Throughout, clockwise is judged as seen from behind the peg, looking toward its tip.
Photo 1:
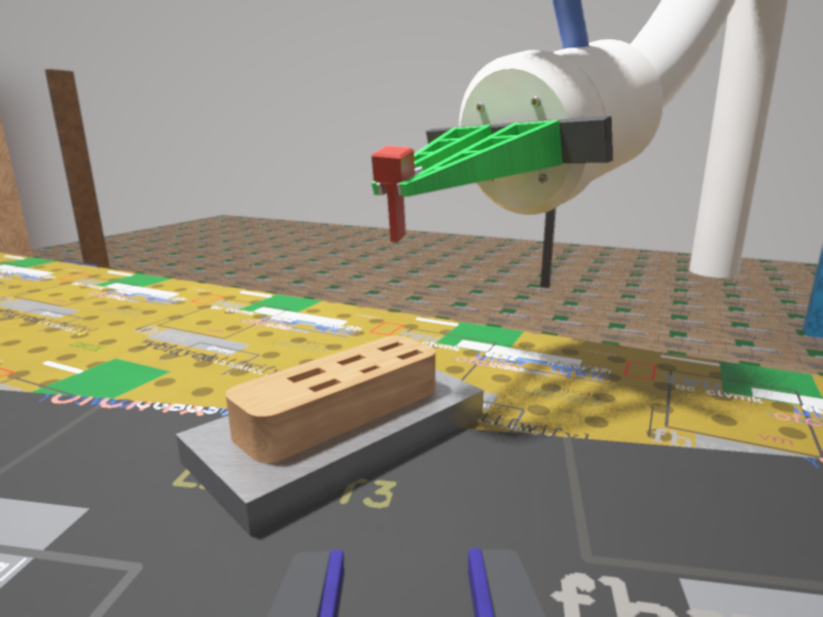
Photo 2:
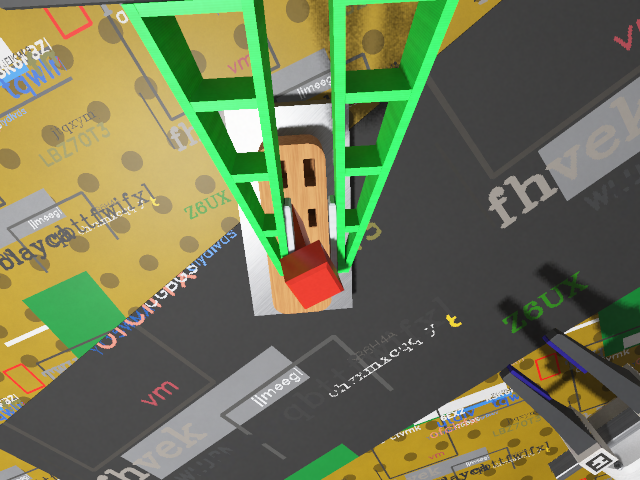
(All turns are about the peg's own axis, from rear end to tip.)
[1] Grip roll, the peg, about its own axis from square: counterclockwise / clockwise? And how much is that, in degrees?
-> counterclockwise, 21.4°

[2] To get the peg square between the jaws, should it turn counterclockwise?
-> no
